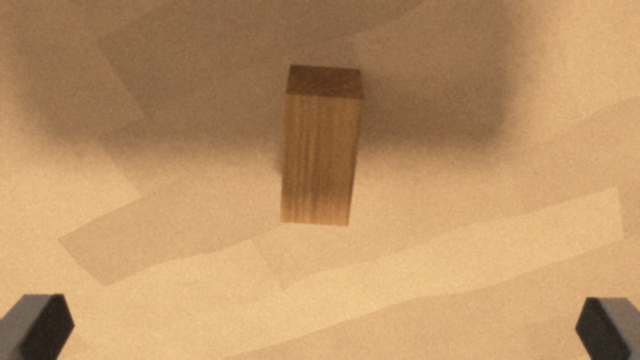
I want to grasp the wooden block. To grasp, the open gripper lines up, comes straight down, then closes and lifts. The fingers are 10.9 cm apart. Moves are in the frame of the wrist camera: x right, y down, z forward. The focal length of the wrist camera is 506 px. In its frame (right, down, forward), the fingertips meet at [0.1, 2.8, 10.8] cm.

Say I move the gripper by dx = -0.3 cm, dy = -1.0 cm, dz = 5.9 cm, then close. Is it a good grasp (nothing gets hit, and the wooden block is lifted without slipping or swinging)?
No.

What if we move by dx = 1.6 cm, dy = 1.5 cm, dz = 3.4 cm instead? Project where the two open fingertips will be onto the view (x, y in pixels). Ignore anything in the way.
[187, 332] and [574, 334]

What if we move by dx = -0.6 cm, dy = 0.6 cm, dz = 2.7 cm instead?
[96, 304] and [503, 307]
